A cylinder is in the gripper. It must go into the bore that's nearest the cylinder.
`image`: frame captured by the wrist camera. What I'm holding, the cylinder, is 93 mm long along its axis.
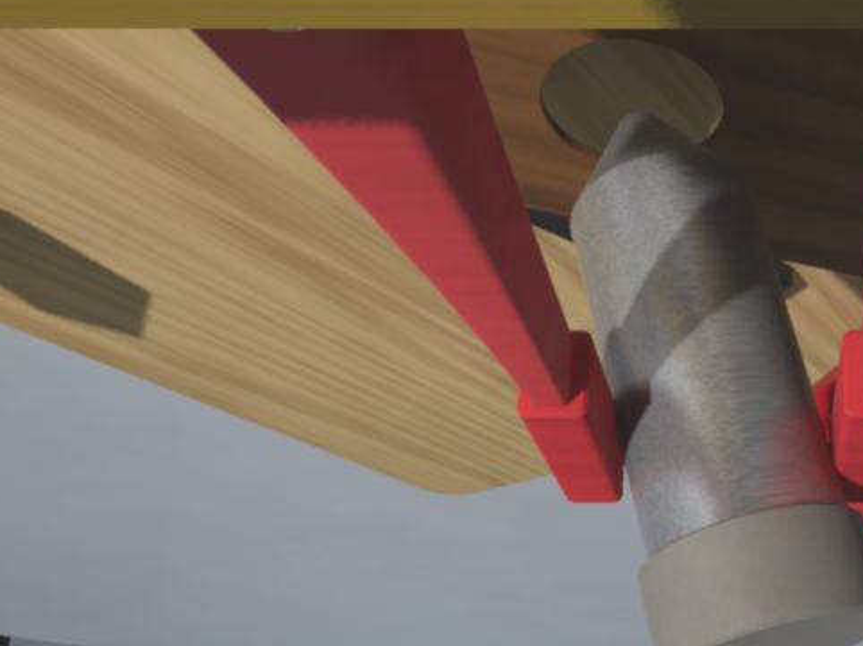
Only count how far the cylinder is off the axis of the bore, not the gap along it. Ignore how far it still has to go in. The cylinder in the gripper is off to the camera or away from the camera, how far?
Away from the camera, 1 mm.
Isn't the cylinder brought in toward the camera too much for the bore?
No
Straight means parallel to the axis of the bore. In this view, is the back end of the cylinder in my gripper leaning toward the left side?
No
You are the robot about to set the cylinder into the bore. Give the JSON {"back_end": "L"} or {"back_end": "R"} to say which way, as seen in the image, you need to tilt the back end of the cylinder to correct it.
{"back_end": "L"}
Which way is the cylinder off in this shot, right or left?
It's off to the right.
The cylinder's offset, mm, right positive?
1 mm
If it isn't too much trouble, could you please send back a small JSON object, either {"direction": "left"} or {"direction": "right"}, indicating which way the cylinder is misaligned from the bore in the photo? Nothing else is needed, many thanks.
{"direction": "right"}
